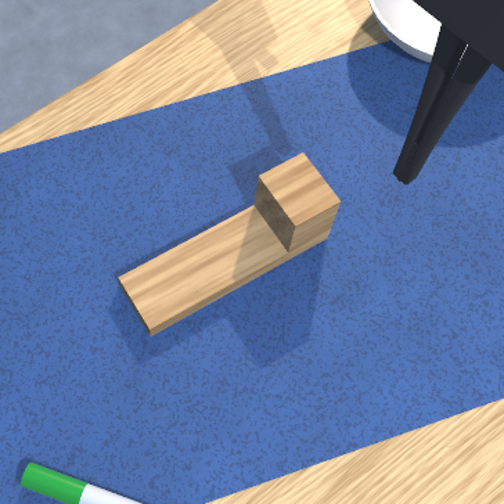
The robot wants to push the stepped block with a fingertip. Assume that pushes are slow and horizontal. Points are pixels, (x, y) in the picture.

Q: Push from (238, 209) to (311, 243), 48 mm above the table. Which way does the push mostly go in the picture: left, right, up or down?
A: right

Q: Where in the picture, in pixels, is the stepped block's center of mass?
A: (253, 235)

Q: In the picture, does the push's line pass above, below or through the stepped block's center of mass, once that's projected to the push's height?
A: Through it

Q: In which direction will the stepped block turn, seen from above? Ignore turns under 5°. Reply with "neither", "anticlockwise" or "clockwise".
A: neither
